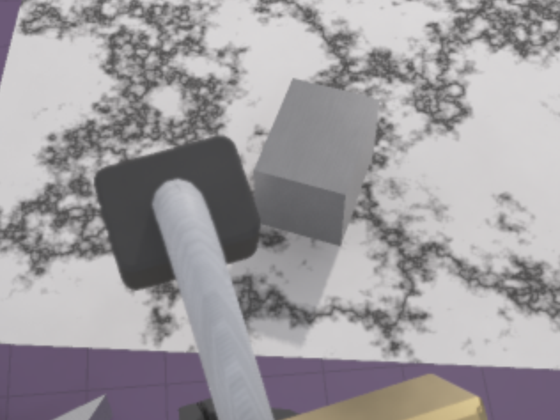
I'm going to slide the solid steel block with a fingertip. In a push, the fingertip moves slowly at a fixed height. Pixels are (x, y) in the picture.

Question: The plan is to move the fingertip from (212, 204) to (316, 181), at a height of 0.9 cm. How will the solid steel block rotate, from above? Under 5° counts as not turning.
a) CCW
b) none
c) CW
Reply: a
